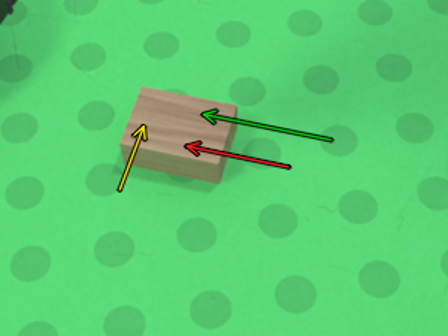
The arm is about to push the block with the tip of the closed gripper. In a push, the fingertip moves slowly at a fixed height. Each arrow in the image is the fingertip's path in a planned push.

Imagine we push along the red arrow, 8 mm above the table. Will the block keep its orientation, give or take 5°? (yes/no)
no
